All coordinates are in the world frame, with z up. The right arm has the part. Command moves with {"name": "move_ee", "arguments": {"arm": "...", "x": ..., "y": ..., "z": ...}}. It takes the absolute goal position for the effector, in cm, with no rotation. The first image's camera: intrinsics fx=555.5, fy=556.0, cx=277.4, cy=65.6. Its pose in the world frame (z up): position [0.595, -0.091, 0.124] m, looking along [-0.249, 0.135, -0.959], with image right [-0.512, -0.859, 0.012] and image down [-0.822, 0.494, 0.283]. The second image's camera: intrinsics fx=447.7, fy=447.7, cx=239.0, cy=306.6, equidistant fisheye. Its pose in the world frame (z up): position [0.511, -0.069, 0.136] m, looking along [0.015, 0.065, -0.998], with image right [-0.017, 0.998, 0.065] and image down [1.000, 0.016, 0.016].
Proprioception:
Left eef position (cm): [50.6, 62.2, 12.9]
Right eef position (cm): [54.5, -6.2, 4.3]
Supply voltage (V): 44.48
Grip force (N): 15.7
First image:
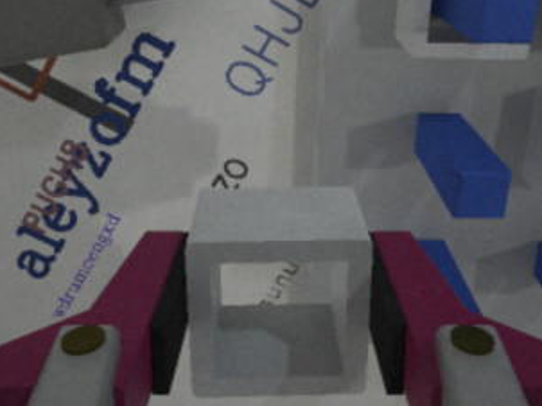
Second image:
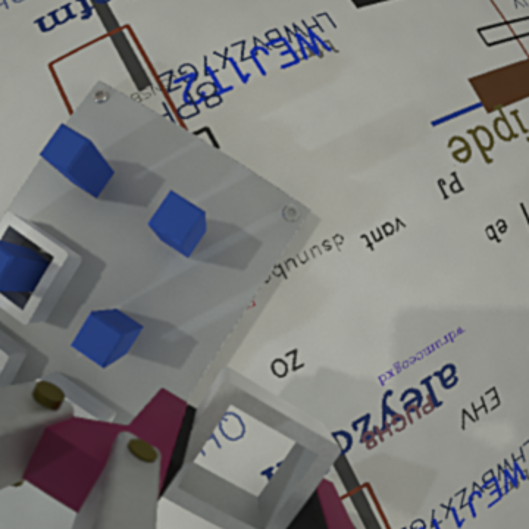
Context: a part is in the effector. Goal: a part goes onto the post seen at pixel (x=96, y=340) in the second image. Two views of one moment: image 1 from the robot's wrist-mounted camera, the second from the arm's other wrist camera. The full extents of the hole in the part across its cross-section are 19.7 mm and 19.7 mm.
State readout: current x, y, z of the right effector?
[54.5, -6.2, 4.3]
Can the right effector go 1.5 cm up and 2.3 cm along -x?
{"name": "move_ee", "arguments": {"arm": "right", "x": 52.2, "y": -6.2, "z": 5.8}}
